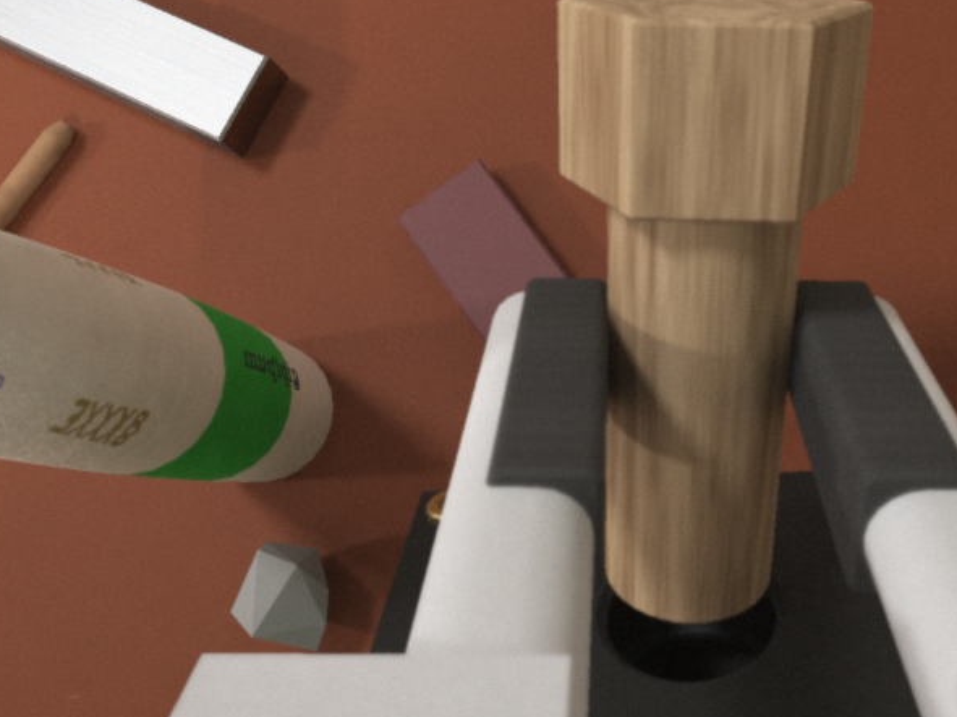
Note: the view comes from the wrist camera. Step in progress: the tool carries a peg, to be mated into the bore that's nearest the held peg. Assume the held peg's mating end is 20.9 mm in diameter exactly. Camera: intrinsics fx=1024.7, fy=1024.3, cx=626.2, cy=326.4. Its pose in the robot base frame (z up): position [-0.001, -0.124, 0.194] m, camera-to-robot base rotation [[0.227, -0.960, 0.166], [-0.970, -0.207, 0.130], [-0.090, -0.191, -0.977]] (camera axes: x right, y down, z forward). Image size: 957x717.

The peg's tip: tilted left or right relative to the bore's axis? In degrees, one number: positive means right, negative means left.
-6
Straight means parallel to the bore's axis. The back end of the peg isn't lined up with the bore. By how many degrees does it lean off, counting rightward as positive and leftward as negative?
+6°
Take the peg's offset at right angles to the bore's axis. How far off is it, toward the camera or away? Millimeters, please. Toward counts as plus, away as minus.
-2 mm
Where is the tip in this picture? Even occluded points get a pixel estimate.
[686, 578]
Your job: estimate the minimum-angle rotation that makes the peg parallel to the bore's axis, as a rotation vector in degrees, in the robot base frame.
[-3, -5, 5]
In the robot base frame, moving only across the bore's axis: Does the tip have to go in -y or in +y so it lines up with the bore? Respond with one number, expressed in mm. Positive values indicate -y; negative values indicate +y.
1
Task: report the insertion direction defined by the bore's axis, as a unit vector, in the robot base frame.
[-0.73, -0.21, -0.65]
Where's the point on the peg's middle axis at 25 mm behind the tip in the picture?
[695, 409]
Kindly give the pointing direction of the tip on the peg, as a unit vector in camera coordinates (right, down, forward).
[-0.01, 0.90, 0.43]
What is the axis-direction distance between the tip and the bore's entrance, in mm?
3
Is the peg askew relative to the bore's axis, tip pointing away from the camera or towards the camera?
Towards
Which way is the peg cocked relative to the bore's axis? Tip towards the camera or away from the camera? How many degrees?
4° towards
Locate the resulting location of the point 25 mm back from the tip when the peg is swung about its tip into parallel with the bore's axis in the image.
[672, 418]
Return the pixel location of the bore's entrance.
[690, 608]
